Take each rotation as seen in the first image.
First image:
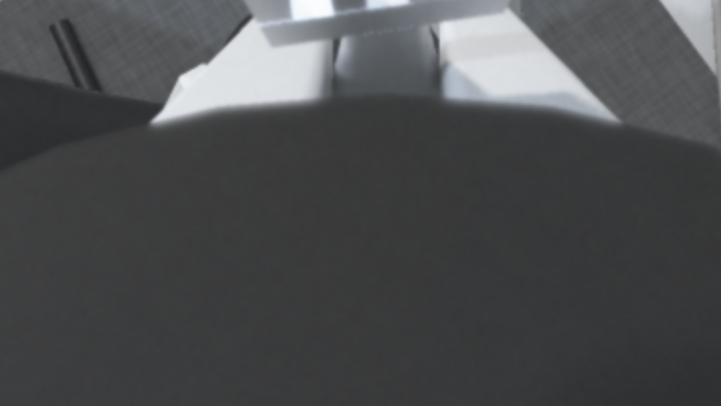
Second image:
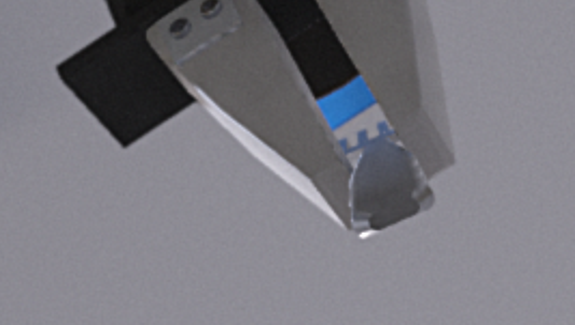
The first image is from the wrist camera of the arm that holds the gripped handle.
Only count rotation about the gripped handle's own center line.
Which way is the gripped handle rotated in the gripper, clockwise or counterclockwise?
counterclockwise
